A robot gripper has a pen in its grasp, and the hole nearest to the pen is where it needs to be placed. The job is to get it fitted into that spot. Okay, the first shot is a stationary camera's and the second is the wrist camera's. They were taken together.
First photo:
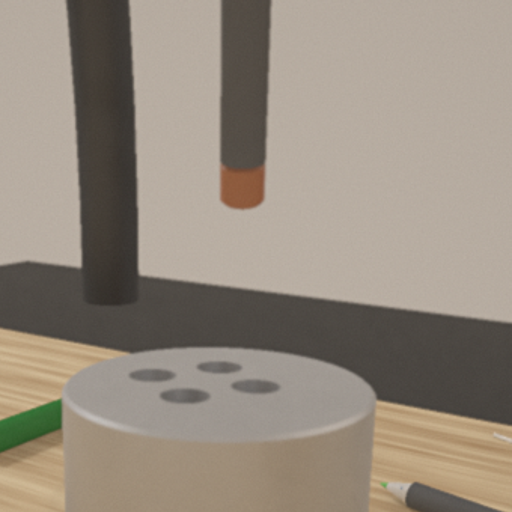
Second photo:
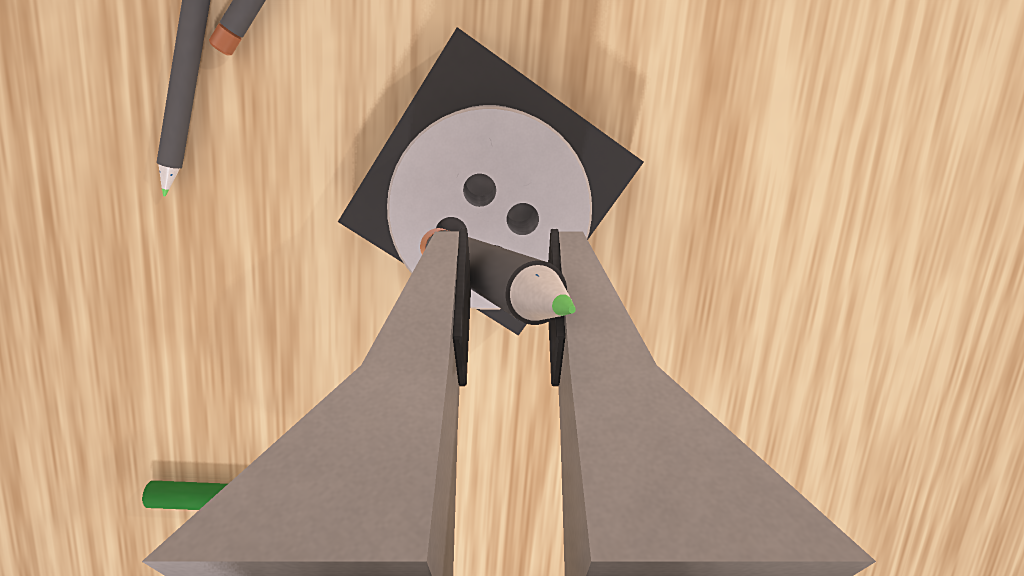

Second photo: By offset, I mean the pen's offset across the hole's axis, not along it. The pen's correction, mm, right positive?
2 mm
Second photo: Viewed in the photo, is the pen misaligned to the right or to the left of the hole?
Left
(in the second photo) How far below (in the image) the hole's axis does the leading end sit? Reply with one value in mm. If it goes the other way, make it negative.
-4
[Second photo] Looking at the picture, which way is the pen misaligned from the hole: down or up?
Up
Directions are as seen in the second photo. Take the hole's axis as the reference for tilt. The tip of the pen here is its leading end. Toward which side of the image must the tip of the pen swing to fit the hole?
Right
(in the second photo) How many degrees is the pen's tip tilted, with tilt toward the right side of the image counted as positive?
-15°
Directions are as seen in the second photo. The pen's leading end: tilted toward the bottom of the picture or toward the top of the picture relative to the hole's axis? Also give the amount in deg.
Down, 7°
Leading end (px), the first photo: (242, 202)
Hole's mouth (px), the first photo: (219, 367)
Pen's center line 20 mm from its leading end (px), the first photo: (243, 115)
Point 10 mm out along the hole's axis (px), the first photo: (220, 326)
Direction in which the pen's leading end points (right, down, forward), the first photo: [0.02, 0.85, 0.53]
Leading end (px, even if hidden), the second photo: (437, 246)
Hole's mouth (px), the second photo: (451, 233)
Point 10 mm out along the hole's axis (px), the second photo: (449, 239)
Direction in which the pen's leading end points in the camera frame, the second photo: [-0.29, -0.15, 0.94]
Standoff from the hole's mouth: 39 mm
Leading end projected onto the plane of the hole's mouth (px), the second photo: (446, 220)
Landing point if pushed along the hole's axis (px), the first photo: (237, 368)
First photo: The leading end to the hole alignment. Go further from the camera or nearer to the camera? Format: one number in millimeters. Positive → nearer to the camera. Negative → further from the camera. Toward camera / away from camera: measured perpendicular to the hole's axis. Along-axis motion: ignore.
-1
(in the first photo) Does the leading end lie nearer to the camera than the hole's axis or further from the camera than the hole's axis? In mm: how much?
Nearer, 1 mm
